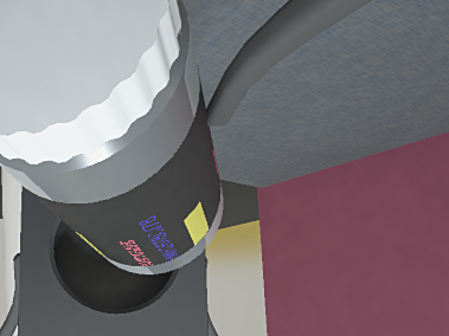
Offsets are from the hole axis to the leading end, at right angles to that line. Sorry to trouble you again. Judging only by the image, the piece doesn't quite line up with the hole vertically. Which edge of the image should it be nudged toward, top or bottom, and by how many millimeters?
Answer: Bottom, 8.7 mm
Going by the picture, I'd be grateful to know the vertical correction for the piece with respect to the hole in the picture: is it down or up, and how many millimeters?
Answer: Down, 8.7 mm
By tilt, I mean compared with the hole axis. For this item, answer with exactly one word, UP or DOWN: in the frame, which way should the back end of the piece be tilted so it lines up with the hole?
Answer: DOWN
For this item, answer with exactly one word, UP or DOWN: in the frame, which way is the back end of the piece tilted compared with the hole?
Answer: UP
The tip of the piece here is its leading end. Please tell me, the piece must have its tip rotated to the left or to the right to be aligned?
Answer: To the left.
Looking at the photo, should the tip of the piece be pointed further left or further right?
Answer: It should be pointed further left.
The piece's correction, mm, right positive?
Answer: -13.3 mm
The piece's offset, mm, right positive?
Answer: 13.3 mm
